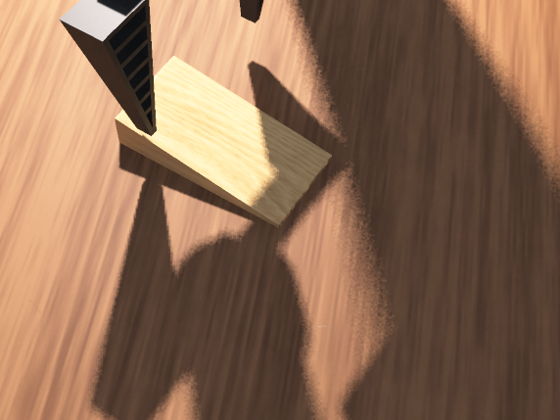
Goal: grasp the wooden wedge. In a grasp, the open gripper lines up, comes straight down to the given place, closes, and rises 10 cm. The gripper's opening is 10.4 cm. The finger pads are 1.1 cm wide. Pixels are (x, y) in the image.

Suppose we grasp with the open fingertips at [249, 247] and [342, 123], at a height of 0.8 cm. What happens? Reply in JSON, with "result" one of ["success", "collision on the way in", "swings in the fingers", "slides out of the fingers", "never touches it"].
{"result": "never touches it"}
